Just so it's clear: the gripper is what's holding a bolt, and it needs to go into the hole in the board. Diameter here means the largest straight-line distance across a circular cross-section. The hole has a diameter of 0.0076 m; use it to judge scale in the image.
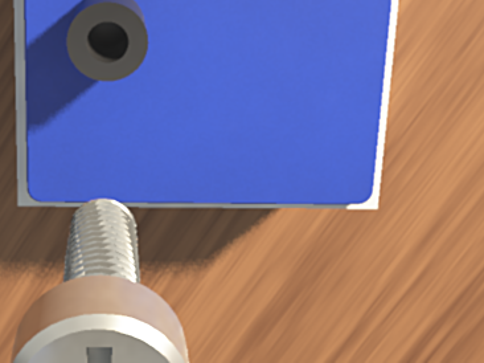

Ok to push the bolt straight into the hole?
Yes. It's lined up and straight, so slide it straight in.
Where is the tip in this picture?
(102, 227)
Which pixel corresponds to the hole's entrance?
(107, 42)
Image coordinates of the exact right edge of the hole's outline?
(128, 42)
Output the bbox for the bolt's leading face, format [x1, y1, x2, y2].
[70, 198, 135, 257]
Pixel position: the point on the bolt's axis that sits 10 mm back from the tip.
(101, 290)
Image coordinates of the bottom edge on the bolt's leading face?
(102, 257)
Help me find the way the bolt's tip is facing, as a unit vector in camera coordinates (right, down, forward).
[-0.01, -0.23, 0.97]
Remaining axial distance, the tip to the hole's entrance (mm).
Can't tell exactly from nearly end-on: about 59 to 73 mm. A side view would help.
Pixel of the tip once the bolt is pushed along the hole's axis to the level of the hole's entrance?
(107, 43)
